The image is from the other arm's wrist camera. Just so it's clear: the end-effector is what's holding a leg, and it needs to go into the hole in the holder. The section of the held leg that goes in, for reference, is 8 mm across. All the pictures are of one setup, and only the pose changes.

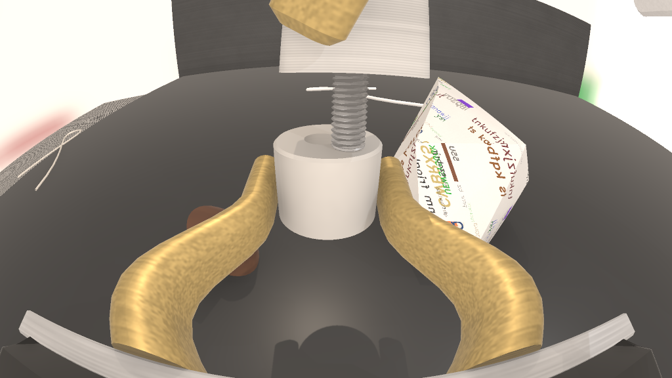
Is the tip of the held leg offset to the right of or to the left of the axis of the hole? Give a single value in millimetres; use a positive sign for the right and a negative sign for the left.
6.4
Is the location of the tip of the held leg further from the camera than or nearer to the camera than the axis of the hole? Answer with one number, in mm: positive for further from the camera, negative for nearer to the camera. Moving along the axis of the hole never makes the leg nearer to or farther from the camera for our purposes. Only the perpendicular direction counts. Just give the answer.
-5.2
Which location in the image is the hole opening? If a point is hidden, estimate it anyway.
(321, 138)
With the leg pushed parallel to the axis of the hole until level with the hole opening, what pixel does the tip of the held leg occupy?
(347, 146)
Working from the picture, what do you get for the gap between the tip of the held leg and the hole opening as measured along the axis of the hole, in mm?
0.1

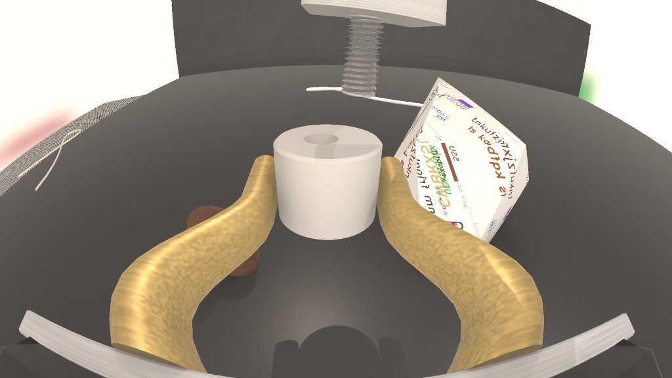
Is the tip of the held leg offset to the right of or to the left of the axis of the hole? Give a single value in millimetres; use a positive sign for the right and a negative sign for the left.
8.3
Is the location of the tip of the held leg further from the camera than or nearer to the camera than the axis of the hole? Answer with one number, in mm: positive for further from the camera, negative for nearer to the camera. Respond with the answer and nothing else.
-1.6
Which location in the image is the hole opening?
(321, 138)
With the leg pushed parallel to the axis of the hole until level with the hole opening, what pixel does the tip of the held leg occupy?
(355, 141)
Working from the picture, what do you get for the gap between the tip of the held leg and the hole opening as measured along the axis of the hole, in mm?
11.8

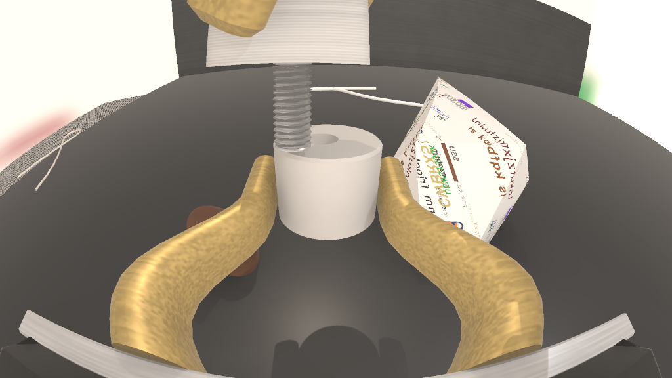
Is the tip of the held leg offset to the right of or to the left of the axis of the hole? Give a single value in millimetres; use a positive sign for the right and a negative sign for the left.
-6.5
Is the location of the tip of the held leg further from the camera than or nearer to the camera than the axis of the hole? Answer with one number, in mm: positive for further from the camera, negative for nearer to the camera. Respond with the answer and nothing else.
-9.7
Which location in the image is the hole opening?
(321, 138)
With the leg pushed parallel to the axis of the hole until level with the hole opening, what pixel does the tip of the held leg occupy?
(293, 154)
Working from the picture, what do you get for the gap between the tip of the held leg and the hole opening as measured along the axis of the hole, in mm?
1.7

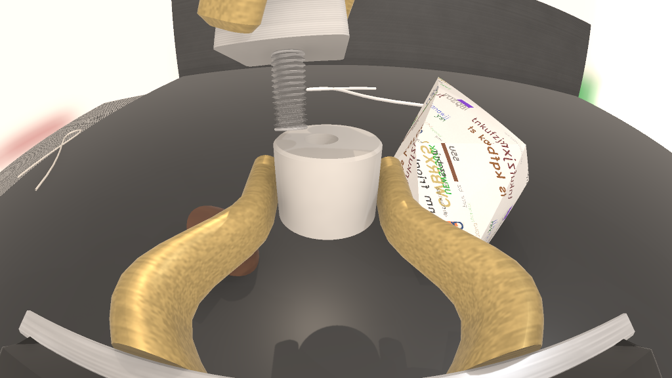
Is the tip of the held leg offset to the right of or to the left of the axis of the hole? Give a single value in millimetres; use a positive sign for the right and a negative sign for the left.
-7.1
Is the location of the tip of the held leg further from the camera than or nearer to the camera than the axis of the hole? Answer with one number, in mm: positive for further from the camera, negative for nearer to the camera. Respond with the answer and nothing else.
-3.7
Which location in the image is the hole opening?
(321, 138)
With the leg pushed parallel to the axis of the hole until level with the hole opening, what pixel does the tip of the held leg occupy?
(291, 144)
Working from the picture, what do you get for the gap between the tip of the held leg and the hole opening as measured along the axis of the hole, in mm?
3.6
